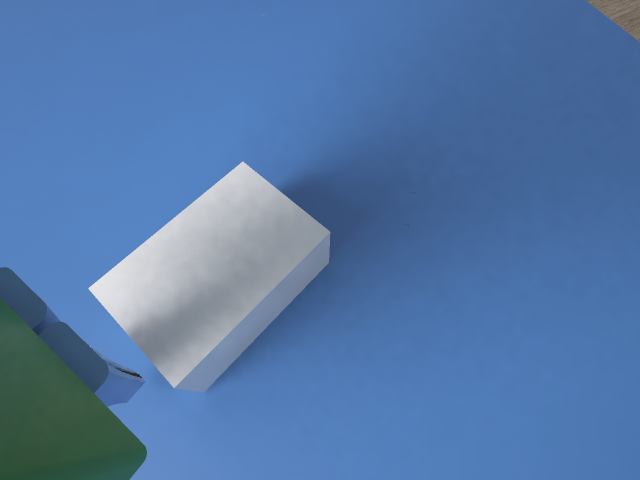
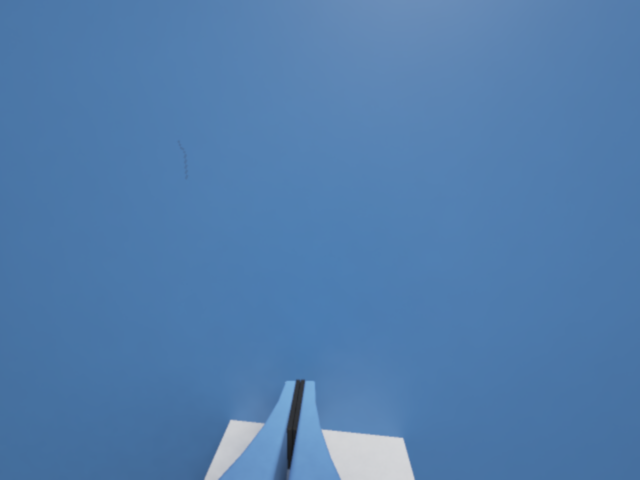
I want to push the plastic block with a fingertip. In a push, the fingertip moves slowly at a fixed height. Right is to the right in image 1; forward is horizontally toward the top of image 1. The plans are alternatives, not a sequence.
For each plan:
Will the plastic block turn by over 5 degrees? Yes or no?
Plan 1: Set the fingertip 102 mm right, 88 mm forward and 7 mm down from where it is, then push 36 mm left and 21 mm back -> No
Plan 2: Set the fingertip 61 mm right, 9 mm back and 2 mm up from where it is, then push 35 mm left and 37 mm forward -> Yes
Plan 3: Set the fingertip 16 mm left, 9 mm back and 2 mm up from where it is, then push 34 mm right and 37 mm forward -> No
